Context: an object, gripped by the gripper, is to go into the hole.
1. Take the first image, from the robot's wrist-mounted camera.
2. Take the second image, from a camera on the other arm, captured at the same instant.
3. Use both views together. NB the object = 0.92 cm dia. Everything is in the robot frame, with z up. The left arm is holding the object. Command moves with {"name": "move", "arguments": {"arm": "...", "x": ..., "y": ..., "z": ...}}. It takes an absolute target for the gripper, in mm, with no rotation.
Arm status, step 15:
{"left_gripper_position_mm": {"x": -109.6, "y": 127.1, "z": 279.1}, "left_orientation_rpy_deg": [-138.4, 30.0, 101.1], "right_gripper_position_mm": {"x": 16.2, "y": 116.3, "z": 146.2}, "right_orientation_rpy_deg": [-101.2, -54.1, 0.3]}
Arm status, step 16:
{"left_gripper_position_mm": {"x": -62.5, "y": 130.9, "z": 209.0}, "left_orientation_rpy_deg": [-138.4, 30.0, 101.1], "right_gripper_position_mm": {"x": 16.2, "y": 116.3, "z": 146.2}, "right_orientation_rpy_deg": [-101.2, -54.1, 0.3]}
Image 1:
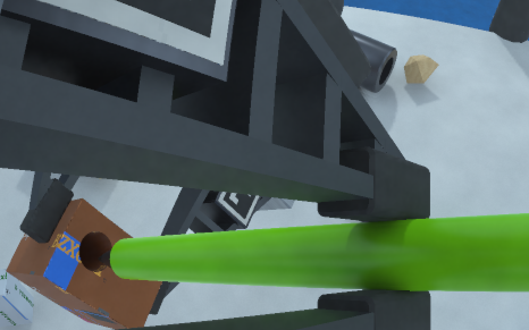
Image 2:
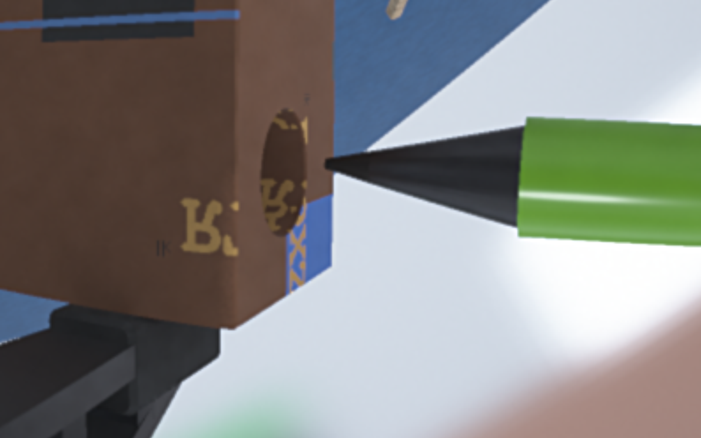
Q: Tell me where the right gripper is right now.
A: {"x": 16.2, "y": 116.3, "z": 146.2}

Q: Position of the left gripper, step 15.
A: {"x": -109.6, "y": 127.1, "z": 279.1}

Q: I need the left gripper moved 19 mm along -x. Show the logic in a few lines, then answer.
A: Now at {"x": -62.5, "y": 130.9, "z": 209.0}
Move by {"x": -19.0, "y": 0.0, "z": 0.0}
x: -62.5 - 19.0 = -81.5
y: 130.9 + 0.0 = 130.9
z: 209.0 + 0.0 = 209.0
Answer: {"name": "move", "arguments": {"arm": "left", "x": -81.5, "y": 130.9, "z": 209.0}}
